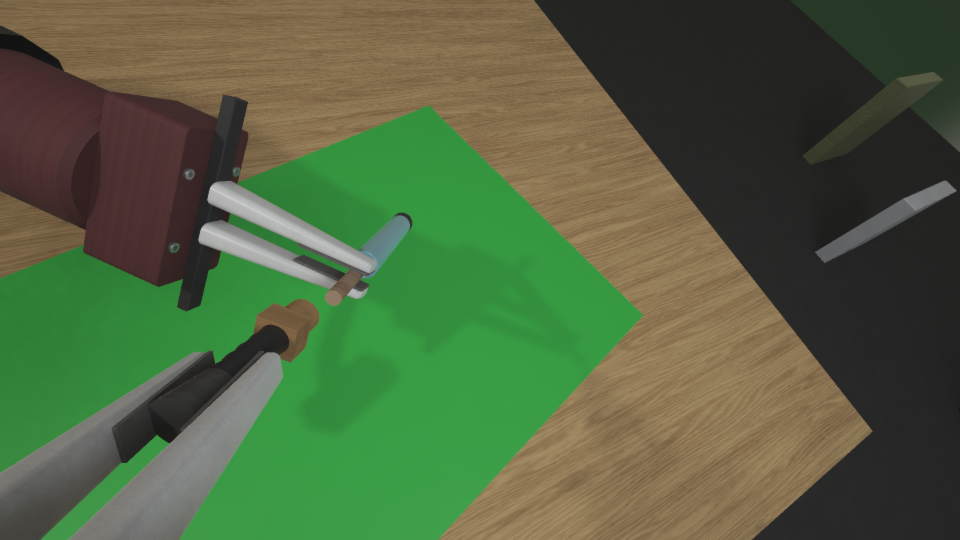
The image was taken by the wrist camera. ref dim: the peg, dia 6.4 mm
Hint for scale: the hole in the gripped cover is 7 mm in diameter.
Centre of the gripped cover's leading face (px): [304, 313]
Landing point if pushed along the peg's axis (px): [324, 293]
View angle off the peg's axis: 28°
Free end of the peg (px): [333, 298]
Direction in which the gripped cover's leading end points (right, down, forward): [0.13, -0.34, 0.93]
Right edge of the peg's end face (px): [341, 298]
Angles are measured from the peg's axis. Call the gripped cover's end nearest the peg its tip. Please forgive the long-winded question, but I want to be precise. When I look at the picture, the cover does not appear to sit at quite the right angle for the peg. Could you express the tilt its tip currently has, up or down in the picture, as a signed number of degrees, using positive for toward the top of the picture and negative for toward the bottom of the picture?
+2°
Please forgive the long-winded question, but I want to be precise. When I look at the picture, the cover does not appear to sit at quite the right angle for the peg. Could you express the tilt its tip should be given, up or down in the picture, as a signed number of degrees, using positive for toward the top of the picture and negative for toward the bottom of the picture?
-2°
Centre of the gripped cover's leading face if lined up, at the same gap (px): [314, 318]
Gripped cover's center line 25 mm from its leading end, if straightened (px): [270, 347]
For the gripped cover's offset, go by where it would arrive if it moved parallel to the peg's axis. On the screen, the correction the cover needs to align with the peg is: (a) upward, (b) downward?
(b) downward
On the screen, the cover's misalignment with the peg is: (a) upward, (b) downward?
(a) upward
